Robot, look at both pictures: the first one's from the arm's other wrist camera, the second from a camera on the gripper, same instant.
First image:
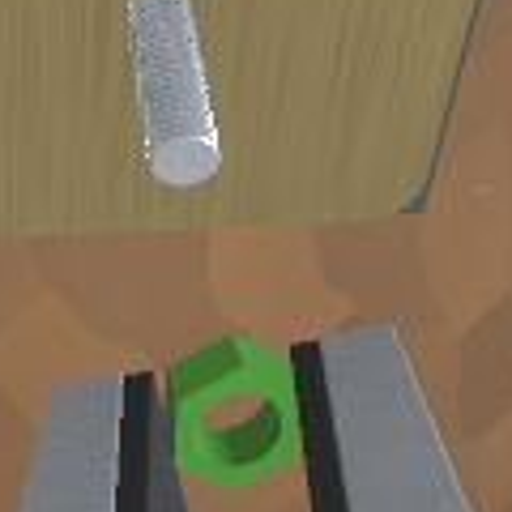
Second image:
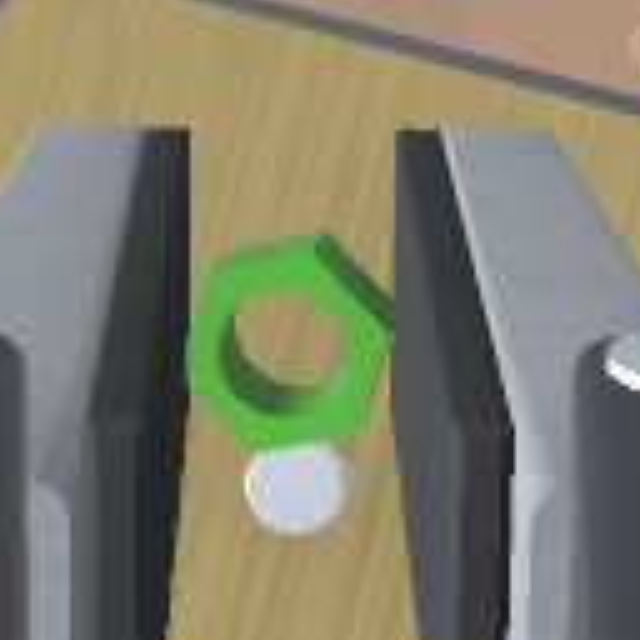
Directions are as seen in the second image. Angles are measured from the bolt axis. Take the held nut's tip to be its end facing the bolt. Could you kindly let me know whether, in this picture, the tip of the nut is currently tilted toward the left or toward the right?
The tip is tilted toward the right.

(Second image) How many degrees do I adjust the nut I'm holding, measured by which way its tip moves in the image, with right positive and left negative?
-7°

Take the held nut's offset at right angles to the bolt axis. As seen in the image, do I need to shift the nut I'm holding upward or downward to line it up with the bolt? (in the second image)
downward

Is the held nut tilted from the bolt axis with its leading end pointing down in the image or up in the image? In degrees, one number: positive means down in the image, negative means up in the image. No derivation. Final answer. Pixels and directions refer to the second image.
-19

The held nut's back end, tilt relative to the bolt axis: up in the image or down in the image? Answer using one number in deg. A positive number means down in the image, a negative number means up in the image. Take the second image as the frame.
19

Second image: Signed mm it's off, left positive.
-1 mm

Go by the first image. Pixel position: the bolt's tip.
[185, 162]

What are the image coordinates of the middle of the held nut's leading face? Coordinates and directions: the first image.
[225, 392]

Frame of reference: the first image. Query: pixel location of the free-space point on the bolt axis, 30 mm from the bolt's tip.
[240, 474]

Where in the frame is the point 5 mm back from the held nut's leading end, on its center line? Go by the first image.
[238, 428]

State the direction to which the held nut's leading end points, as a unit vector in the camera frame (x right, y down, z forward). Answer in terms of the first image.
[-0.22, -0.44, 0.87]

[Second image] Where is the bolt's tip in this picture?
[295, 485]

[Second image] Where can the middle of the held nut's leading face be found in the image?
[297, 325]

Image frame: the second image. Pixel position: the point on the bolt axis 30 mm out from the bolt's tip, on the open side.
[276, 498]

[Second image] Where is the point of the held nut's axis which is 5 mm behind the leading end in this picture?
[282, 353]

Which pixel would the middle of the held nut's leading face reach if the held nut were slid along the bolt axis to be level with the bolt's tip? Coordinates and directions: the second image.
[306, 338]

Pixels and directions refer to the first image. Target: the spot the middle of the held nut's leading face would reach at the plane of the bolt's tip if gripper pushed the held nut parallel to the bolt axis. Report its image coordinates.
[196, 232]

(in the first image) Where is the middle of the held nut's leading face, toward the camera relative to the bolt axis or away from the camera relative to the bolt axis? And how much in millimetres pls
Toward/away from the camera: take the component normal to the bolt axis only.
Away, 9 mm

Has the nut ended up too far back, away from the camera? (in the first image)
Yes
